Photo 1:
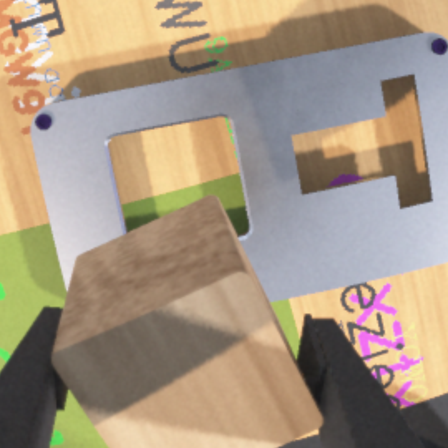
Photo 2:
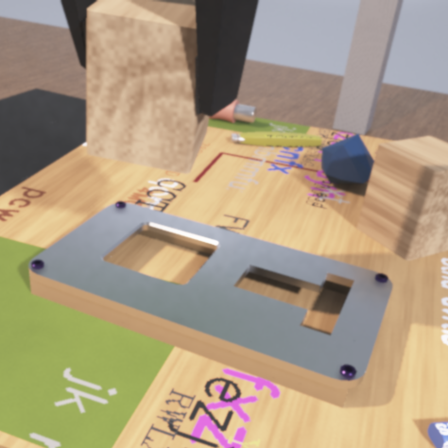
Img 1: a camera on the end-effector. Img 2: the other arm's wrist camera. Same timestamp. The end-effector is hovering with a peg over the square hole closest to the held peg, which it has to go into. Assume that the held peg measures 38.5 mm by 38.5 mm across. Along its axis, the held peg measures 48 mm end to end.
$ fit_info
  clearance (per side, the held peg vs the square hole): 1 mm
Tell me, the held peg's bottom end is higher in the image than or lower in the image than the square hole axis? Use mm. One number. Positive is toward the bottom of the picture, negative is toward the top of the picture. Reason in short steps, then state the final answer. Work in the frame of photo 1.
Leading end at (177, 290), square hole at (178, 187)
Gap along the axis ≈ 55.2 mm
Pushed straight in, it lands at (185, 230)
Its miss has a component of 42.8 px toward the bottom of the picture
Scale that way ≈ 2.97 px/mm
Offset = 42.8 / 2.97 = 14.4 mm
So: 14.4
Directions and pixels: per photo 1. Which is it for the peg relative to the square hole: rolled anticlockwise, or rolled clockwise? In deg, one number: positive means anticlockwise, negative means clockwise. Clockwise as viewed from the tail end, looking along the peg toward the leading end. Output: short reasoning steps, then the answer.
Across its leading end, its midline runs from (108, 321) to (248, 258)
Matched to the square hole, that would run from (101, 304) to (253, 274)
So it's rolled about 15° anticlockwise
So: 15
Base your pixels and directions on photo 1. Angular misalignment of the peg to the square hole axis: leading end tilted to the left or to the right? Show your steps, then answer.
Leading end at (177, 290)
30 mm back along its center line: (185, 349)
If it were straight, that would be at (171, 342)
The difference has a component of 14.6 px to the right
At about 4.88 px/mm, that's 14.6 / 4.88 = 3.0 mm
Its tail end leans asin(3.0 / 30) = 6° that way, so its leading end points to the left
So: left
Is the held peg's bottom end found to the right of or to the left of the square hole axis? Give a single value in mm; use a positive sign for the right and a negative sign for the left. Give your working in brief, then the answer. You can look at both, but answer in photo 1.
Leading end at (177, 290), square hole at (178, 187)
Gap along the axis ≈ 55.2 mm
Pushed straight in, it lands at (185, 230)
Its miss has a component of 6.4 px to the right
Scale that way ≈ 3.08 px/mm
Offset = 6.4 / 3.08 = 2.1 mm
So: 2.1
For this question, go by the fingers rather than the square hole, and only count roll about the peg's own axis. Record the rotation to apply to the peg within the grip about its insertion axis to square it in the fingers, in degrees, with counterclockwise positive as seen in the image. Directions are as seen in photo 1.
-29°
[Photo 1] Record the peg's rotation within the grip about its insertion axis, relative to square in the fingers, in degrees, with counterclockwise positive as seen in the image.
+29°
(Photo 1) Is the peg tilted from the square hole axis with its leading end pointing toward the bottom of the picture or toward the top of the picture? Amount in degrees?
up, 3°
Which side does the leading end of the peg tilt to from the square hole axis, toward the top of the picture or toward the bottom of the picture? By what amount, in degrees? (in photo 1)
up, 3°
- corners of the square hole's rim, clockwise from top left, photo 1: (105, 138), (229, 115), (251, 235), (131, 256)
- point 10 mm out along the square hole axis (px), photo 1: (177, 194)
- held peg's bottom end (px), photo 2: (149, 141)
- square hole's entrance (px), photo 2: (162, 250)
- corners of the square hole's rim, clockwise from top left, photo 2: (100, 258), (144, 221), (220, 243), (182, 284)
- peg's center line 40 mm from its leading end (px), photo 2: (158, 31)
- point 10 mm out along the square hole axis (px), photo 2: (163, 231)
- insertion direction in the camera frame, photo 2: [-0.05, 0.83, 0.56]
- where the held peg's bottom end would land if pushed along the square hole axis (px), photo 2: (145, 264)
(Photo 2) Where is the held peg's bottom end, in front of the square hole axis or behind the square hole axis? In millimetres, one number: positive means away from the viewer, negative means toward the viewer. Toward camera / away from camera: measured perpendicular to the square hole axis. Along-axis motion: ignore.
-12.7
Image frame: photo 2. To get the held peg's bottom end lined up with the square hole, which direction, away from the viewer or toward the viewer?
away
